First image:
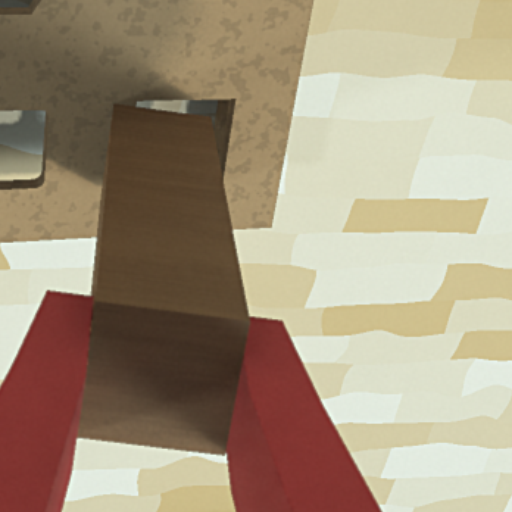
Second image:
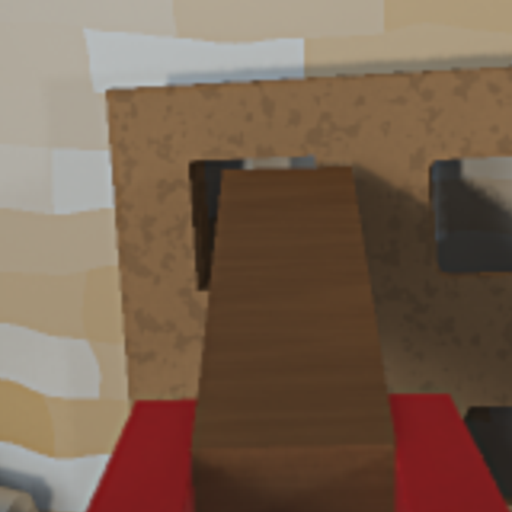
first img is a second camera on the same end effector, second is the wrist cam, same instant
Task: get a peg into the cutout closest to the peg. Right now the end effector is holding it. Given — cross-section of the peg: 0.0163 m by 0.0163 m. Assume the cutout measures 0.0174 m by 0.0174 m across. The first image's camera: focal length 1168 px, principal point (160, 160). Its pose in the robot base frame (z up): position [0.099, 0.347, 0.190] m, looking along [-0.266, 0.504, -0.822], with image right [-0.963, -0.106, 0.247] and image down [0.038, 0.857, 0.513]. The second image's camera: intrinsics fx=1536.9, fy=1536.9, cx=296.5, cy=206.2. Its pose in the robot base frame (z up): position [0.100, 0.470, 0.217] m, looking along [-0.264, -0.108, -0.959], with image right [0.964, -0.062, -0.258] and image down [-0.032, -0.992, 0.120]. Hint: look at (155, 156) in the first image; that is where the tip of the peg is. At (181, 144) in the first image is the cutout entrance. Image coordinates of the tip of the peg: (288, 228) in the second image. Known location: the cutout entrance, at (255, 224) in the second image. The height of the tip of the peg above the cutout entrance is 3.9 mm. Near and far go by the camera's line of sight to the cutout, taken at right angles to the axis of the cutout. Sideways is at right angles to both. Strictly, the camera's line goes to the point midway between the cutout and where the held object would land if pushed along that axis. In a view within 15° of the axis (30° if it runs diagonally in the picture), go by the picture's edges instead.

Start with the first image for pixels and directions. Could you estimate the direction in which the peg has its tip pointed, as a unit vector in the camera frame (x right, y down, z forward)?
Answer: [-0.01, -0.31, 0.95]
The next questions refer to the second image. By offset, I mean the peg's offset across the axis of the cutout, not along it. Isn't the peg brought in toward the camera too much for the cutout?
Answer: Yes
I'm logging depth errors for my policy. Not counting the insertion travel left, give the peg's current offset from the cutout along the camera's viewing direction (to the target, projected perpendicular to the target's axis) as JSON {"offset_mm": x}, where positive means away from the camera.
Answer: {"offset_mm": -5}
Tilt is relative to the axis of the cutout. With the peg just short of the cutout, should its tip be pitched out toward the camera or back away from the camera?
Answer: Out toward the camera
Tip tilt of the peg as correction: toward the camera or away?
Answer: As correction, the tip should be tilted 9° toward the camera.
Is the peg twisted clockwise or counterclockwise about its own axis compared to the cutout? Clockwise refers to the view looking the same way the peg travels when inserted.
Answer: clockwise
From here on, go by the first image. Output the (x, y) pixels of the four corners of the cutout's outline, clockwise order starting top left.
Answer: (136, 101), (236, 98), (222, 185), (127, 189)
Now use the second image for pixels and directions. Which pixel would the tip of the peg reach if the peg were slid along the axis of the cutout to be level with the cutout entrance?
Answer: (296, 224)
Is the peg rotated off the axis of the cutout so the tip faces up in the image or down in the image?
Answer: up
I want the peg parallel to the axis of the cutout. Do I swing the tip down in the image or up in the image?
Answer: down
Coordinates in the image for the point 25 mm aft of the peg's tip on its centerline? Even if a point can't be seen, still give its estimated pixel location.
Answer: (290, 301)
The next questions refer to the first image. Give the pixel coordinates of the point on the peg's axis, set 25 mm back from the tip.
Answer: (156, 208)
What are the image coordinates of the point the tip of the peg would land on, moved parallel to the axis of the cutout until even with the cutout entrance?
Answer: (149, 144)
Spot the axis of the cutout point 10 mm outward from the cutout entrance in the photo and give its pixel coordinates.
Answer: (196, 175)
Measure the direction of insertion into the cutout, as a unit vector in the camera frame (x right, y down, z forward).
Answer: [-0.25, -0.51, 0.82]
